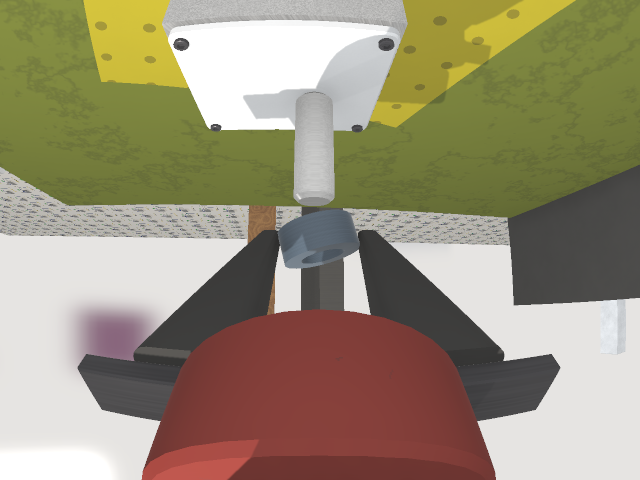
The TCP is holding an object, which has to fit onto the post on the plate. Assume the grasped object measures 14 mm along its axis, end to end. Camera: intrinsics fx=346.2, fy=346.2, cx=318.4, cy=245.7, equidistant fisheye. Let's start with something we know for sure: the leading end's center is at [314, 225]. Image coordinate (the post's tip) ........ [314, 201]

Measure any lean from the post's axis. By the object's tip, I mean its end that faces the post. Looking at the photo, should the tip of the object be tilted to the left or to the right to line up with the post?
To the right.
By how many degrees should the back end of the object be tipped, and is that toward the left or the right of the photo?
14°, toward the left.
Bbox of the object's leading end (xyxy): [277, 209, 351, 239]
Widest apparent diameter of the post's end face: 32 px
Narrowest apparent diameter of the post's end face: 9 px
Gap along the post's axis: 11 mm
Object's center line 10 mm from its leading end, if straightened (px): [314, 248]
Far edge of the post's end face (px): [314, 206]
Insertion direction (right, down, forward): [0.00, -0.99, 0.17]
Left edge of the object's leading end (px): [277, 234]
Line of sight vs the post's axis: 73 degrees
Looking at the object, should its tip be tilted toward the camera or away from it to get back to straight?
toward
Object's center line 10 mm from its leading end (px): [320, 247]
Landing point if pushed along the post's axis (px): [314, 201]
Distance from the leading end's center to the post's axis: 0 mm
